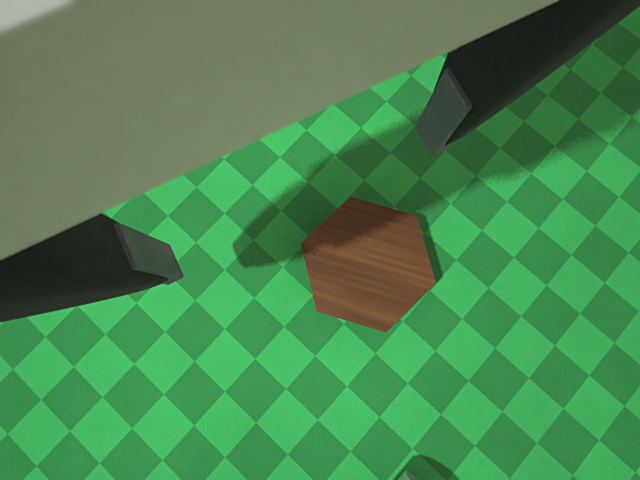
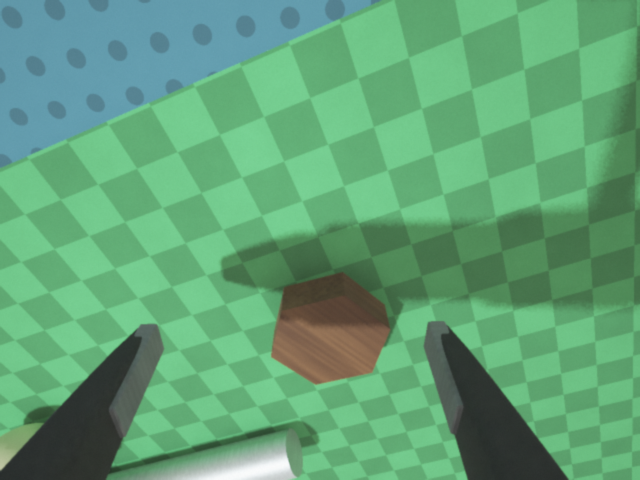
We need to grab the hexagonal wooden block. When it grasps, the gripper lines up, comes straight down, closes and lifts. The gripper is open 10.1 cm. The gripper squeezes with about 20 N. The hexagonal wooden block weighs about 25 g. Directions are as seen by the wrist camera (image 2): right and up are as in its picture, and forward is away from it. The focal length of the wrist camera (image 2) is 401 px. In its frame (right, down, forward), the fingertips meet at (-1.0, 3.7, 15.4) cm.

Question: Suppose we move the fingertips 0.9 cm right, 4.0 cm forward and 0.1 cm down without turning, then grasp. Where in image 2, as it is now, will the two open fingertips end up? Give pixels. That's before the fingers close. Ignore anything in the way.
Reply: (211, 319) and (421, 317)

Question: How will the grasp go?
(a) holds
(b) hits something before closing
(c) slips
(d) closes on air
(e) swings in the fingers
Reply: a
